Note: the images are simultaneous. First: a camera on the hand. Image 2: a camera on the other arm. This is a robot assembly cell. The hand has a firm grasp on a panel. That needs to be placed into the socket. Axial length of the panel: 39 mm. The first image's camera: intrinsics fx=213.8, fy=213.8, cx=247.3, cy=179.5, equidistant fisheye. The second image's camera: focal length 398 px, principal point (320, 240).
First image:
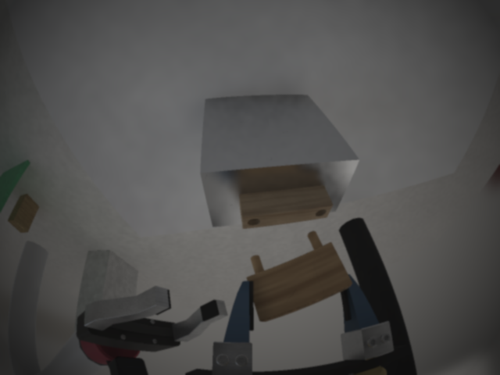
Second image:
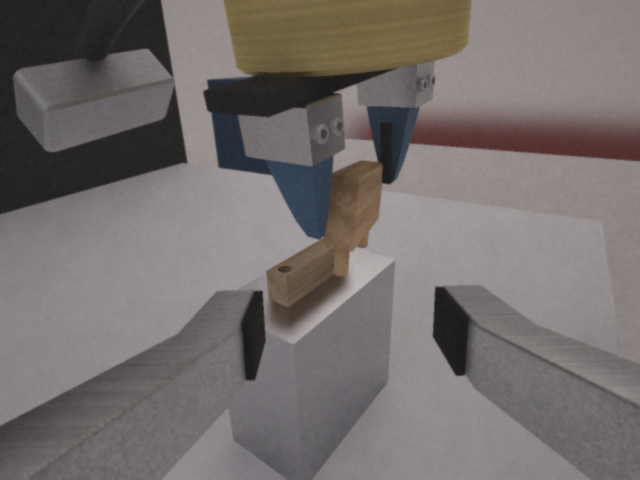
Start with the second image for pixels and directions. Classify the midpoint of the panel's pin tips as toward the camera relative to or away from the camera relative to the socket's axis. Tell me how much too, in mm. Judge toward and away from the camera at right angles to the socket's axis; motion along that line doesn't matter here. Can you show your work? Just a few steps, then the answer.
The second image: leading end at (352, 258), socket at (310, 253)
The first image: leading end at (283, 245), socket at (288, 218)
Let g be the gap along the axis, d the offset away from the second image's camera, and s the offset to the right in the second image
s ≈ 18.7 mm
In the second image it looks -3.2 mm out along the axis: 0.9 g + 0.44 d - 0.02 s = -3.2
In the first image it looks -8.0 mm across the axis (right is positive): 0.95 d + 0.31 s = -8.0
Solving: g = 4.0 mm, d = -14.5 mm
So: toward, 14.5 mm
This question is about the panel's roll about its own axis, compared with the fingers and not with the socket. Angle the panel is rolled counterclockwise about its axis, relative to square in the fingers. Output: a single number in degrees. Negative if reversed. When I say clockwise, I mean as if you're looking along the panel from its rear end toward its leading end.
+18
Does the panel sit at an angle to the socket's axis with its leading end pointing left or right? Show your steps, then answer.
Leading end at (352, 258)
30 mm back along its center line: (357, 190)
If it were straight, that would be at (352, 192)
The difference has a component of 5.4 px right
At about 2.46 px/mm, that's 5.4 / 2.46 = 2.2 mm
Its rear end leans asin(2.2 / 30) = 4° that way, so its leading end points left
So: left
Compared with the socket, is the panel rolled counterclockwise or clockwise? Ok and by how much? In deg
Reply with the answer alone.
counterclockwise, 18°
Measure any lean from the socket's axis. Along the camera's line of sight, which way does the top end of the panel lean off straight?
Away from the camera
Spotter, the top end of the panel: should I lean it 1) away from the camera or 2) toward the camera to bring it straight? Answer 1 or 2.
2
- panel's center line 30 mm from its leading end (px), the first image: (301, 290)
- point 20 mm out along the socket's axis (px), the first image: (298, 251)
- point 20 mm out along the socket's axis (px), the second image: (309, 213)
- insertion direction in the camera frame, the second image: [0.02, 0.91, 0.41]
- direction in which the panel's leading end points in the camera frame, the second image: [-0.05, 0.95, 0.31]
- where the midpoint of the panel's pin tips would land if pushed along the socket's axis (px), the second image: (352, 267)
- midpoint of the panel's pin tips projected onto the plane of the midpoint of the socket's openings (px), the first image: (281, 239)
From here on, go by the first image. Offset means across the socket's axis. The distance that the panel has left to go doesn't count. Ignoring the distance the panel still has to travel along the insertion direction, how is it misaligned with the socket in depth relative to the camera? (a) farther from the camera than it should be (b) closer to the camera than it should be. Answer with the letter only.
a
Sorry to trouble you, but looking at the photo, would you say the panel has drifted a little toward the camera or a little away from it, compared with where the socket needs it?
away
